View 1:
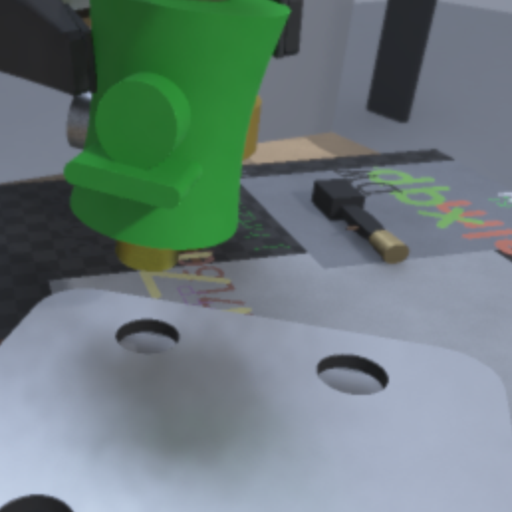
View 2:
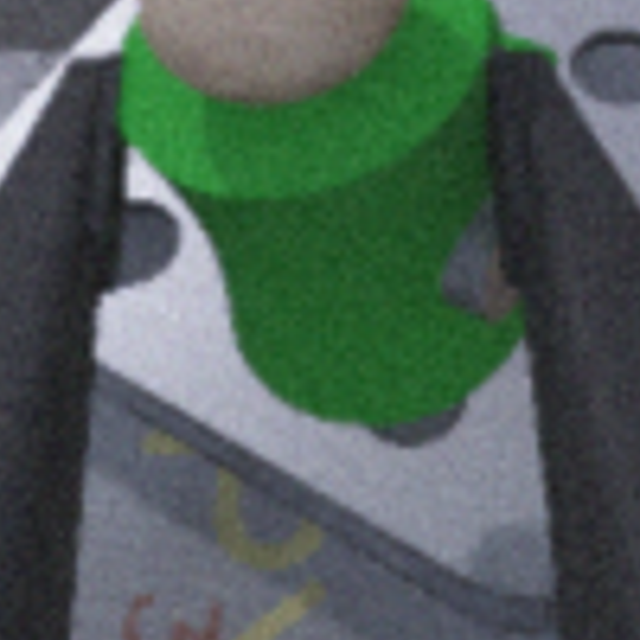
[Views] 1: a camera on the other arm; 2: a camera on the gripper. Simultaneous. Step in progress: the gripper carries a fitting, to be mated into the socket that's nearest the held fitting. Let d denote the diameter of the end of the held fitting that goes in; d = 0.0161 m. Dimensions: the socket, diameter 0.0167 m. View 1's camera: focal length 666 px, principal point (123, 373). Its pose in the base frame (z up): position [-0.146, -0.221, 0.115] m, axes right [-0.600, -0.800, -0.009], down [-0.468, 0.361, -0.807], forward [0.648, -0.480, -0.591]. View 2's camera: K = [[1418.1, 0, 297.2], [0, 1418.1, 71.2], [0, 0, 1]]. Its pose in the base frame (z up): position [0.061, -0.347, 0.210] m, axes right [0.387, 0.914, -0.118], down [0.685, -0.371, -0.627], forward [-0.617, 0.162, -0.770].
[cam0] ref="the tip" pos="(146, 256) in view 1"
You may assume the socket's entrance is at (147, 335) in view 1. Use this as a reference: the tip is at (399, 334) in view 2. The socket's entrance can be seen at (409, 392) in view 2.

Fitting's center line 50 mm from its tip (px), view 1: (181, 41)
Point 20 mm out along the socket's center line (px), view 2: (400, 326)
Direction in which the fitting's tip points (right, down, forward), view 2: [0.24, 0.66, 0.72]
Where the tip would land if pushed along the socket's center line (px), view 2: (409, 407)
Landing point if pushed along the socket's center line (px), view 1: (145, 330)

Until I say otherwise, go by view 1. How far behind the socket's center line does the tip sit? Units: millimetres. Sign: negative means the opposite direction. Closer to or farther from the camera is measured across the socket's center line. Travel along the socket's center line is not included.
2

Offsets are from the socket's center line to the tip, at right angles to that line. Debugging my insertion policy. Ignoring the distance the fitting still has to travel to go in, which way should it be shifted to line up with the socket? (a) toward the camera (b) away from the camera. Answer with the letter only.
a

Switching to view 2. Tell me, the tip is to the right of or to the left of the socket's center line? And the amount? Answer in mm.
0 mm

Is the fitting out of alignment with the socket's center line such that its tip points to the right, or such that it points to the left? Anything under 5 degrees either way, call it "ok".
Right

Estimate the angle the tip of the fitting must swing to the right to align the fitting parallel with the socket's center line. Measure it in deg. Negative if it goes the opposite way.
-7
